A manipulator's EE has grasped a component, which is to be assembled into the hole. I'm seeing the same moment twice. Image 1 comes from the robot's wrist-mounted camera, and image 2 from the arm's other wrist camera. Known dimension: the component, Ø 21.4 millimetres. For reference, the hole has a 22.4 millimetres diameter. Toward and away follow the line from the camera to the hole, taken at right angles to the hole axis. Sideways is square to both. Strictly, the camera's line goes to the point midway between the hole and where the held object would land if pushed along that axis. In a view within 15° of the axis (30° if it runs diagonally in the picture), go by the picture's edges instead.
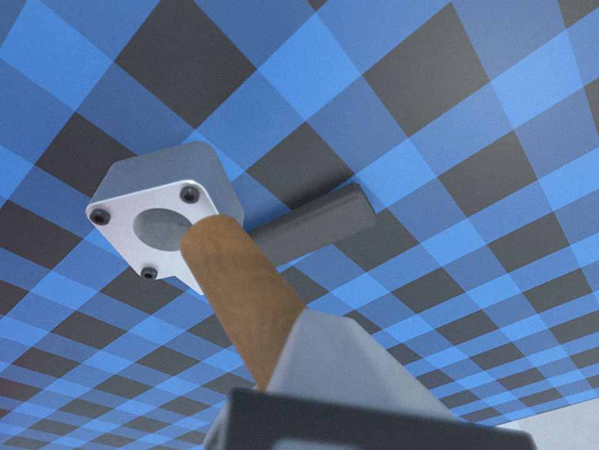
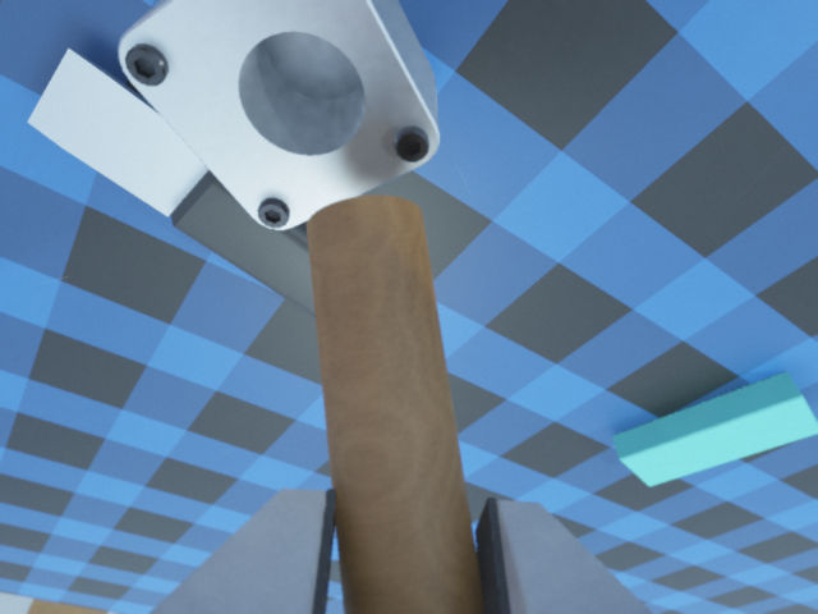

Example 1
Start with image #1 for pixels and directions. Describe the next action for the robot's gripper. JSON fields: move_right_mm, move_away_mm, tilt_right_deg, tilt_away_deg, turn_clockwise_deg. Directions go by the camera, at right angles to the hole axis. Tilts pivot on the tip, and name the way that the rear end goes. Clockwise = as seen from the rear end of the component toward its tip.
{"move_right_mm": -16.3, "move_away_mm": 13.1, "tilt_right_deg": -28, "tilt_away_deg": 14, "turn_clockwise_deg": 0}
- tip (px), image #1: (211, 241)
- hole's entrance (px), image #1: (164, 231)
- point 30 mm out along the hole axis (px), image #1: (142, 298)
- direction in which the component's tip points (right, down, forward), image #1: [-0.56, -0.55, 0.62]
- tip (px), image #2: (365, 222)
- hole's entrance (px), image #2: (302, 98)
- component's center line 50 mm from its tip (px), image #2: (401, 508)
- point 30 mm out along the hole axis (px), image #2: (270, 191)
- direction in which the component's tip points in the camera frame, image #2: [-0.14, -0.95, 0.26]
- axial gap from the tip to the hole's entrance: 12 mm
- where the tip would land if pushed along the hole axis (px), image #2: (369, 186)
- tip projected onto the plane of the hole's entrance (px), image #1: (216, 216)

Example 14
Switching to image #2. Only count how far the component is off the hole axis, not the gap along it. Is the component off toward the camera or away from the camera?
away from the camera

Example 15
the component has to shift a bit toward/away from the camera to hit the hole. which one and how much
toward, 14 mm

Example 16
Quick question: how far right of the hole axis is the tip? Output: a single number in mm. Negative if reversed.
15
